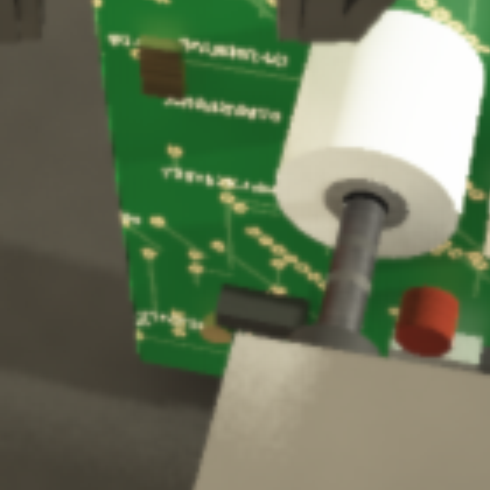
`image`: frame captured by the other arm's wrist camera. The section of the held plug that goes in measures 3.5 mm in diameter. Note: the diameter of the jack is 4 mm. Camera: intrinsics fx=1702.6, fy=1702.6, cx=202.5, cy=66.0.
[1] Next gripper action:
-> It's lined up and straight, so guide it straight in.
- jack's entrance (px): (365, 204)
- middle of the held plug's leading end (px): (365, 205)
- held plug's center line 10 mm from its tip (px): (343, 306)
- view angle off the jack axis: 55 degrees
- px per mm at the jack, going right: 12.1
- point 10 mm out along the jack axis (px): (343, 305)
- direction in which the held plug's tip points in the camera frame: [0.23, -0.75, 0.62]

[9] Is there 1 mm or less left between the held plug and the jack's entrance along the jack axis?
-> yes
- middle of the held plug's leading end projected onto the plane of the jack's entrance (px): (365, 204)
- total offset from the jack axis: 0.0 mm
